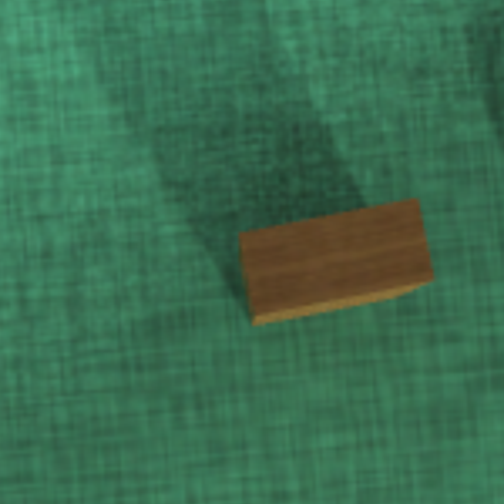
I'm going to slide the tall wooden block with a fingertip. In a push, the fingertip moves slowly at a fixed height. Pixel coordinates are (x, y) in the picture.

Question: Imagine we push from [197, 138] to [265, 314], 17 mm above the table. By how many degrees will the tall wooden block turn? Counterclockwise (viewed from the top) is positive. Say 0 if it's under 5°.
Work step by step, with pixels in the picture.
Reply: In the picture, it goes mostly down.
The center of mass is at [325, 269]. Projected to the push's height, it's at [320, 275].
The push's line passes left of the center of mass.
Pushing down, left of the center of mass, turns it counterclockwise.
Answer: 40
